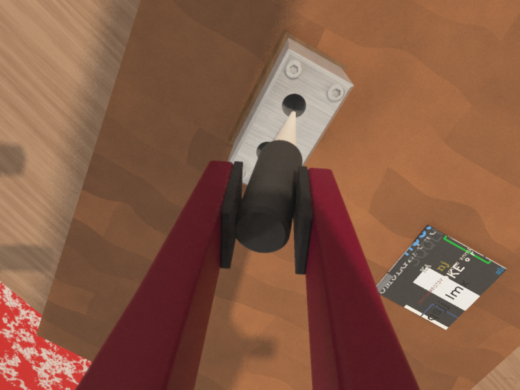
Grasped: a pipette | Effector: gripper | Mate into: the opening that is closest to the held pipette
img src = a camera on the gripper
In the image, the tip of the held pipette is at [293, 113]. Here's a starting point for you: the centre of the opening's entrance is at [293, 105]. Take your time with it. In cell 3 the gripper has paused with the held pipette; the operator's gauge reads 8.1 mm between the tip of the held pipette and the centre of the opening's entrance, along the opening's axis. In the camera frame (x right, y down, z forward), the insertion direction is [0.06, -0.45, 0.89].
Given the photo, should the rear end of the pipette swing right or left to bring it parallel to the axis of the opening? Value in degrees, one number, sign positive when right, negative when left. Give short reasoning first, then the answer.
Tip at [293, 113]
50 mm back along its center line: [277, 173]
If it were straight, that would be at [295, 159]
The difference has a component of 18.3 px left
At about 3.46 px/mm, that's 18.3 / 3.46 = 5.3 mm
Its rear end leans asin(5.3 / 50) = 6° that way, so its tip points right
=> 6
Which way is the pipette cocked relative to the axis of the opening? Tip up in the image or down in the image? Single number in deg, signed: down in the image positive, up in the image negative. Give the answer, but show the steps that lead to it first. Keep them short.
Tip at [293, 113]
50 mm back along its center line: [277, 173]
If it were straight, that would be at [295, 159]
The difference has a component of 14.5 px down in the image
At about 3.2 px/mm, that's 14.5 / 3.2 = 4.5 mm
Its rear end leans asin(4.5 / 50) = 5° that way, so its tip points up in the image
=> -5
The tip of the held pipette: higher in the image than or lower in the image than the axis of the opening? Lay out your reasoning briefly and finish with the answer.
Tip at [293, 113], opening at [293, 105]
Gap along the axis ≈ 8.1 mm
Pushed straight in, it lands at [293, 108]
Its miss has a component of 2.6 px down in the image
Scale that way ≈ 2.39 px/mm
Offset = 2.6 / 2.39 = 1.1 mm
=> Lower
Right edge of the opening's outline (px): [306, 106]
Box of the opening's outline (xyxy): [281, 93, 306, 117]
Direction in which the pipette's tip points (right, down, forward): [0.16, -0.52, 0.84]
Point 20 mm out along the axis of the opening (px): [294, 119]
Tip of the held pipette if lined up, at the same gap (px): [294, 110]
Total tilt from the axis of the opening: 8°
